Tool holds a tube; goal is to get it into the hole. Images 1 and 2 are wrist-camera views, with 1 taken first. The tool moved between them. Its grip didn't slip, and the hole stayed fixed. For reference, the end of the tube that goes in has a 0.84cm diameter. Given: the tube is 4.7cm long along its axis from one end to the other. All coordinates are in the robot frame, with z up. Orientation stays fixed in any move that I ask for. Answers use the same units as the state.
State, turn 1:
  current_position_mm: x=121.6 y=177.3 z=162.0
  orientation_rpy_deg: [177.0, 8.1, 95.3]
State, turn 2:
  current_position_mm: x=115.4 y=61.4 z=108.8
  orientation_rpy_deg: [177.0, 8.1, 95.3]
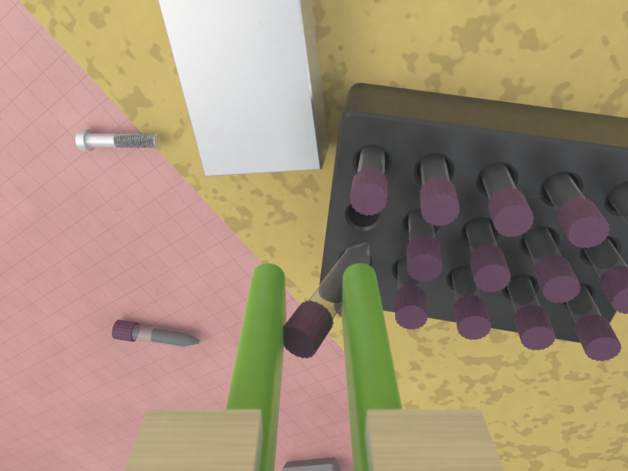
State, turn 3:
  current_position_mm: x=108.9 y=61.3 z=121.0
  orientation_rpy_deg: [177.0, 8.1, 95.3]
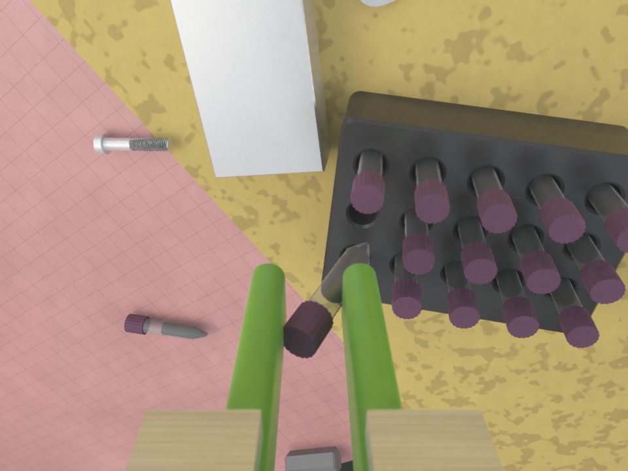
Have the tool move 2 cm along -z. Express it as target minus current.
x=0.0 y=0.0 z=-20.0
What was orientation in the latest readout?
[177.0, 8.1, 95.3]
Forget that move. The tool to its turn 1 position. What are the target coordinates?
x=121.6 y=177.3 z=162.0
